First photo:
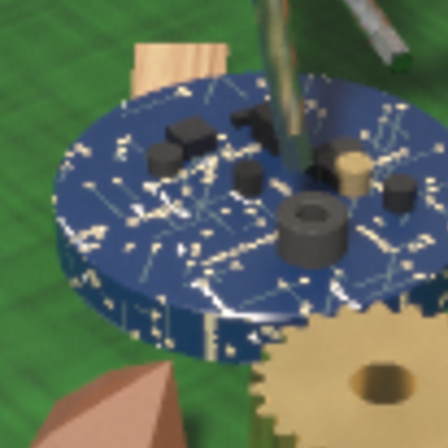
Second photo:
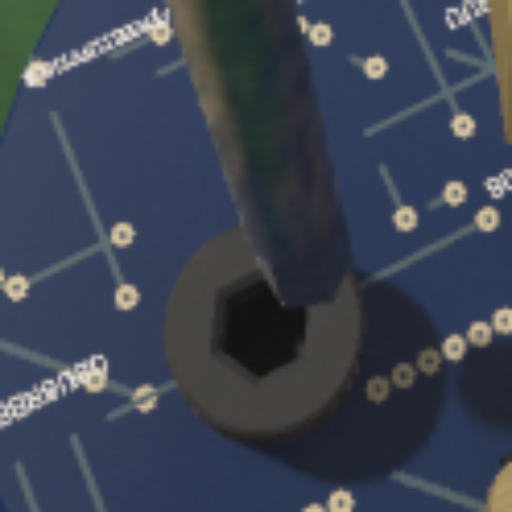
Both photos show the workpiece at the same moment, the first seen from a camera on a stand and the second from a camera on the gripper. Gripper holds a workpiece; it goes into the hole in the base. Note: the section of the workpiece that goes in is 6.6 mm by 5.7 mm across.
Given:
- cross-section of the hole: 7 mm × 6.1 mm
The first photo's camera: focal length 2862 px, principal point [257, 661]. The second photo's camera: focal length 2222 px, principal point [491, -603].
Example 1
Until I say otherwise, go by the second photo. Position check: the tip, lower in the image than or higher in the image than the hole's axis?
Higher

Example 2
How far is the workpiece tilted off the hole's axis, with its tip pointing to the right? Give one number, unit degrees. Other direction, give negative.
5

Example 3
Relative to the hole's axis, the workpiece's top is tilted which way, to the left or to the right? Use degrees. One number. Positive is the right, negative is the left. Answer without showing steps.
-5

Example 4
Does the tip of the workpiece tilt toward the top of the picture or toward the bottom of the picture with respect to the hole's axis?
Down

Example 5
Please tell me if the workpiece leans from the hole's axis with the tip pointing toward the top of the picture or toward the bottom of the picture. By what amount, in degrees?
9° down

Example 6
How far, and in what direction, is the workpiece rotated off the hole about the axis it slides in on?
22 degrees clockwise

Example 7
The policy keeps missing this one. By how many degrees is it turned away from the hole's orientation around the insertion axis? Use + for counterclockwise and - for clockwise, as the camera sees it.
-22°

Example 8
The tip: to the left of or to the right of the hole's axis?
Right

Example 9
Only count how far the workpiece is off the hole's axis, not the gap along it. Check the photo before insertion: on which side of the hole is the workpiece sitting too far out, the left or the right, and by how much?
The right, 3.0 mm

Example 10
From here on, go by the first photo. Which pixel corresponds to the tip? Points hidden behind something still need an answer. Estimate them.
[297, 164]

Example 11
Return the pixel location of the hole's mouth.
[312, 211]

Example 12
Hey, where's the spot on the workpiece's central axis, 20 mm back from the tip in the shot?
[283, 84]

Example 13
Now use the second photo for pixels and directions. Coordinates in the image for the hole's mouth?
[264, 325]

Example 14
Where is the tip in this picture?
[307, 264]

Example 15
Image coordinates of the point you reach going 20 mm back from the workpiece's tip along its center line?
[278, 164]

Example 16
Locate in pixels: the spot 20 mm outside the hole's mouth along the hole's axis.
[257, 287]

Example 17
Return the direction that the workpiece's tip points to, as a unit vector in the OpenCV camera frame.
[0.02, 0.62, 0.79]

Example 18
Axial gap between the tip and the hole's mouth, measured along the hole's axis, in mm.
9.4 mm

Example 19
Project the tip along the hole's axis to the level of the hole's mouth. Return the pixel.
[307, 283]

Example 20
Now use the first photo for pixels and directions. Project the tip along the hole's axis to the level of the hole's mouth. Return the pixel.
[296, 203]

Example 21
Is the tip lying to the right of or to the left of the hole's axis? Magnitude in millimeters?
3.3 mm left

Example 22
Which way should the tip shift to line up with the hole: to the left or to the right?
Right

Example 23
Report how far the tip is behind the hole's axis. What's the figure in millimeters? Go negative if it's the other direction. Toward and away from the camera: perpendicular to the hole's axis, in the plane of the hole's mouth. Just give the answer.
2.6

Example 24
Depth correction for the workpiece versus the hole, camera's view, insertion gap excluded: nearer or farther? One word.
nearer
